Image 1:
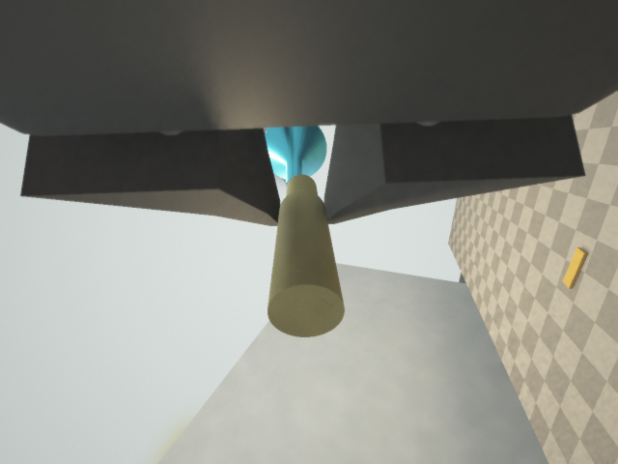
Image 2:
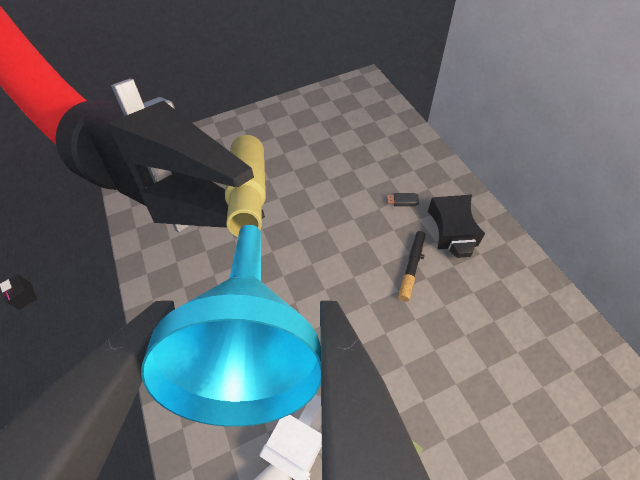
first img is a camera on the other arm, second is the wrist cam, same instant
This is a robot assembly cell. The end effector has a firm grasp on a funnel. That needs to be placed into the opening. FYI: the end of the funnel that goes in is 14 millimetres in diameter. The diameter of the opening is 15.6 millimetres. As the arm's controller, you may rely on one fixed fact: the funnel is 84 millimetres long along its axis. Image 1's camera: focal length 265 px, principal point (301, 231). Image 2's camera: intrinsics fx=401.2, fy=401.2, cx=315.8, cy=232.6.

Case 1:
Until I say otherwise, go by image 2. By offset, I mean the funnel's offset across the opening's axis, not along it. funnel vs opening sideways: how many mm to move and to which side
3.2 mm, left
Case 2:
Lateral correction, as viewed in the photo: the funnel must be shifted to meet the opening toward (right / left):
Left
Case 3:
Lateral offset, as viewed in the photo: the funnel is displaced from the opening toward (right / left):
Right
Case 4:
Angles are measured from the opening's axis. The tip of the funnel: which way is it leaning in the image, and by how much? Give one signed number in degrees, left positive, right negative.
-3°
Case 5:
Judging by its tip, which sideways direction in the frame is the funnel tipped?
Right
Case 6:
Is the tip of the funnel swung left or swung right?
It's swung right.
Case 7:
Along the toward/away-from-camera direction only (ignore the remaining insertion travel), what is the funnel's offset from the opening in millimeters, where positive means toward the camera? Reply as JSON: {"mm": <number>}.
{"mm": 6.3}
